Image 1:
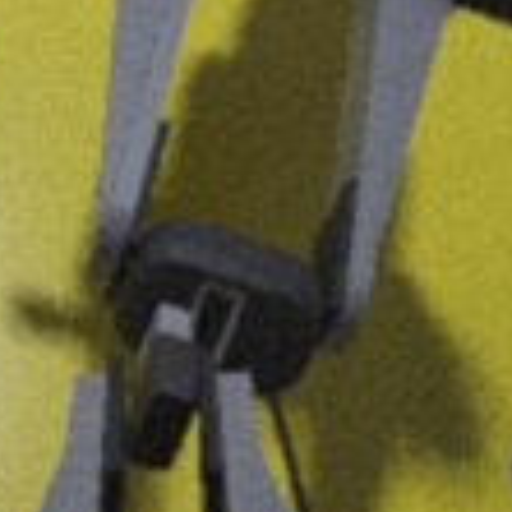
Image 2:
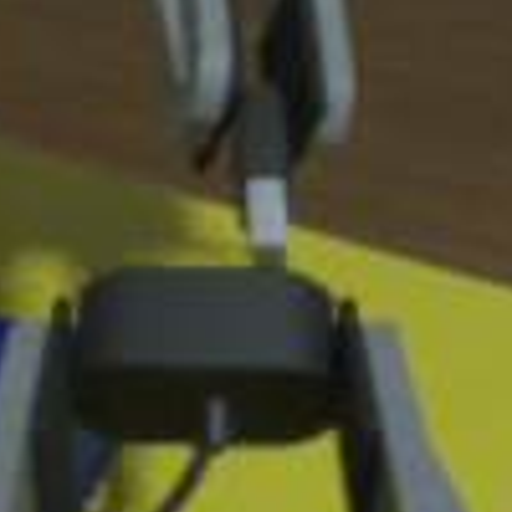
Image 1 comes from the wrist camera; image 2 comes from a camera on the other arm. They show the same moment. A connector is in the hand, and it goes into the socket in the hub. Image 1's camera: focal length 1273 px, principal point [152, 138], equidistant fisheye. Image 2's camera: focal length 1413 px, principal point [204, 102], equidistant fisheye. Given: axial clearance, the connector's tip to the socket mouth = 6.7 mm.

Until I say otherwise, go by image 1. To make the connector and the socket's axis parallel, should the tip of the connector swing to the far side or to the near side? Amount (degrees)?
far side, 3.5 degrees

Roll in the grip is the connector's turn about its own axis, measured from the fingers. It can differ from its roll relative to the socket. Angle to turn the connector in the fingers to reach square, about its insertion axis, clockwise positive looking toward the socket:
-20.5°
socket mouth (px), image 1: [210, 323]
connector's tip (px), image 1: [163, 338]
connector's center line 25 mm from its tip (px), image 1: [162, 418]
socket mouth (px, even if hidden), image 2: [218, 301]
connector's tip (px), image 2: [270, 269]
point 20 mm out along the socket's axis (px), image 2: [222, 182]
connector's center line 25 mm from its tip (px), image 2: [258, 133]
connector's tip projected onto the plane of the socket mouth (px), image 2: [270, 311]
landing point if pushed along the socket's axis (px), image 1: [166, 321]
